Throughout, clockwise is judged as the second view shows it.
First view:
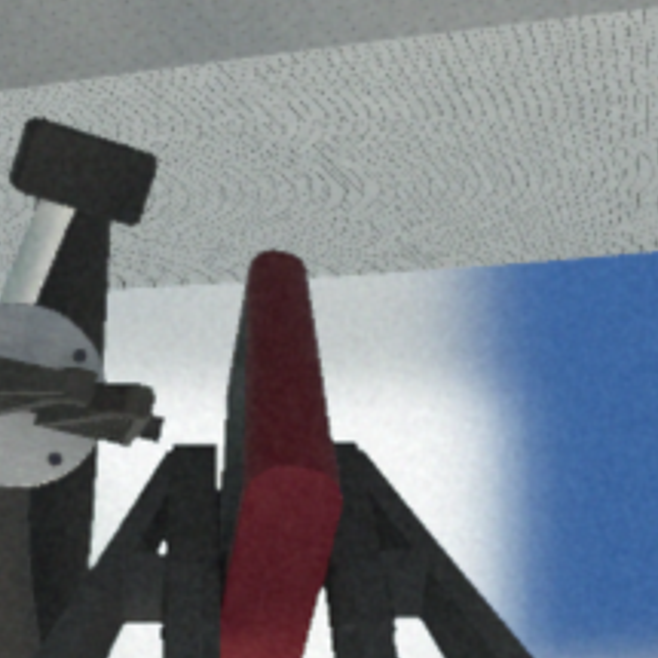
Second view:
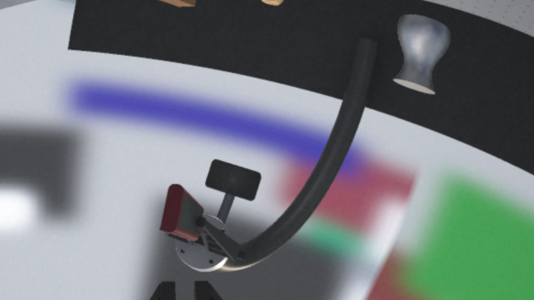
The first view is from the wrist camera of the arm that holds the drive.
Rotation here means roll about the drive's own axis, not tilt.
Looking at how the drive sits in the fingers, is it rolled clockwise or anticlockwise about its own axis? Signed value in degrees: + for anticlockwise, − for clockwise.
9
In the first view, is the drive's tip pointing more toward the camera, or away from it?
Away
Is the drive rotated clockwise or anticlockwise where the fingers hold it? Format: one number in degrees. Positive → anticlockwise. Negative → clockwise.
9
